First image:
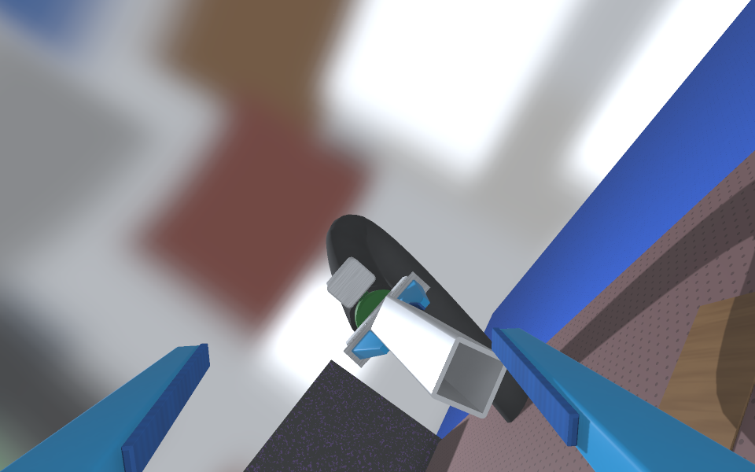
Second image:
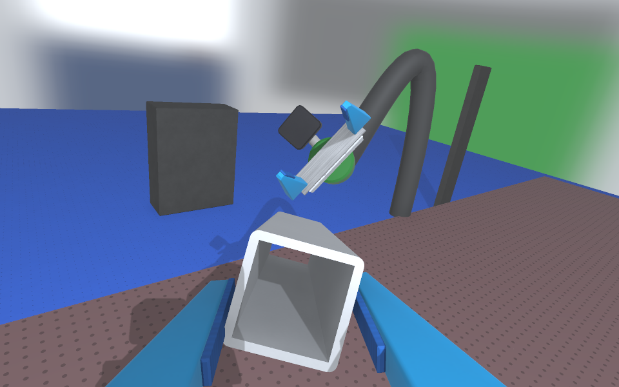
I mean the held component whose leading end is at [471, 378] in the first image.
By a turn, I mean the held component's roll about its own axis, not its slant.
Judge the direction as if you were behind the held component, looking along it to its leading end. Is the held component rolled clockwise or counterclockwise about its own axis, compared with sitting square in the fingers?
Clockwise
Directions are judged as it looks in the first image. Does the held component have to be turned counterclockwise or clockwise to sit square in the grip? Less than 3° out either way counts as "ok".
Clockwise
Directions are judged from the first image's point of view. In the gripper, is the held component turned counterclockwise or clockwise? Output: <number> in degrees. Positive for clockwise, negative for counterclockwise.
-17.6
